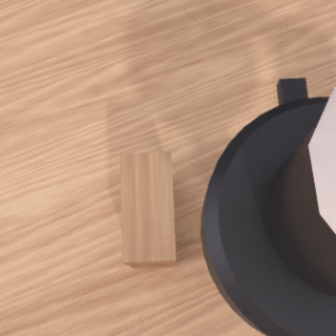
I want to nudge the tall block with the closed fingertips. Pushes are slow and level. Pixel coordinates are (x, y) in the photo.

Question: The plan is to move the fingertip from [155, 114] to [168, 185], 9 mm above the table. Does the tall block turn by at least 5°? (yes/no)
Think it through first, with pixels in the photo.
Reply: In the photo, it goes mostly down.
The center of mass is at [150, 215]. Projected to the push's height, it's at [152, 221].
The push's line passes right of the center of mass.
Pushing down, right of the center of mass, turns it clockwise.
Answer: yes
